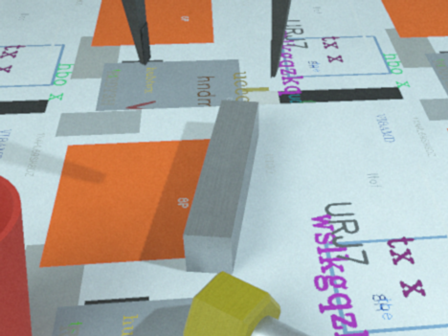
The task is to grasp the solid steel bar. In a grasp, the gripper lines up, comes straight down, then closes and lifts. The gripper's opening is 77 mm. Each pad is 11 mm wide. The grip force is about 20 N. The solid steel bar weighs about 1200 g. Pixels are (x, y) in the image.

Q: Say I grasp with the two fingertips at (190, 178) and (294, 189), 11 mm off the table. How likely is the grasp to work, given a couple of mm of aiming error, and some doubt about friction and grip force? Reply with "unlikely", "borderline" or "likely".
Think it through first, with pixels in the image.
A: Way in: clear.
The fingers overlap it by 21 mm from their tips.
Width at the pads: 30 mm
Once gripped, the pads press on it head-on.
Weight: about 1200 g
Center of mass: (226, 177), 2 mm horizontally from the middle of where it's gripped
The pads can hold that.
Answer: likely
